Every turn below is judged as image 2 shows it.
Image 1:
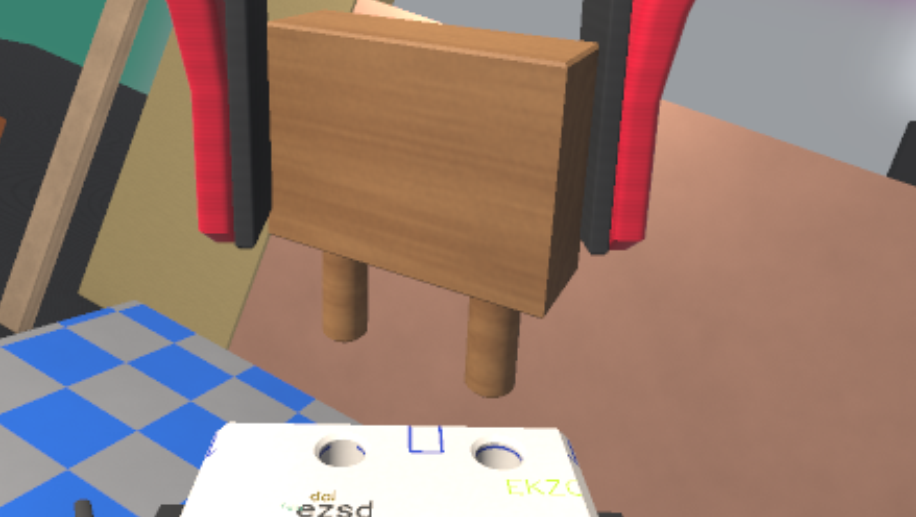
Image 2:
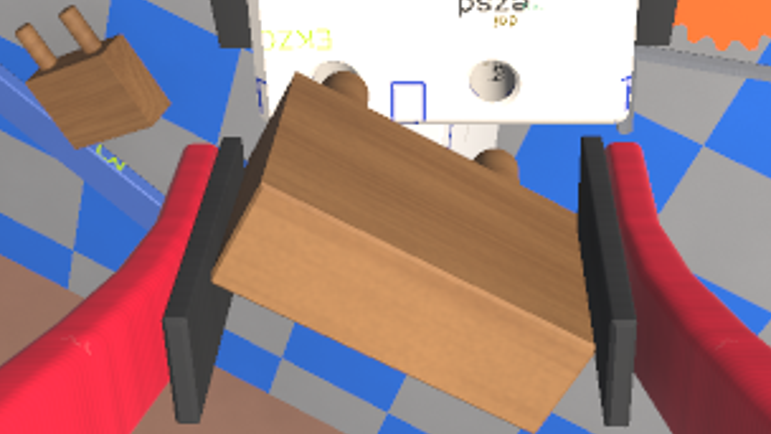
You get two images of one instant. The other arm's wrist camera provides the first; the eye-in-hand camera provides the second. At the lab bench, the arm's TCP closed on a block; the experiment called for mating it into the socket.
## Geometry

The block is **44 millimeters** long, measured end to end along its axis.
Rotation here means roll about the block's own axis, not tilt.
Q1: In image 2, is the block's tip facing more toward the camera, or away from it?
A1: away

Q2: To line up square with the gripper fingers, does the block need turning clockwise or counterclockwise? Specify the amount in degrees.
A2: counterclockwise, 29 deg

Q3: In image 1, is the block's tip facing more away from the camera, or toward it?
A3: away
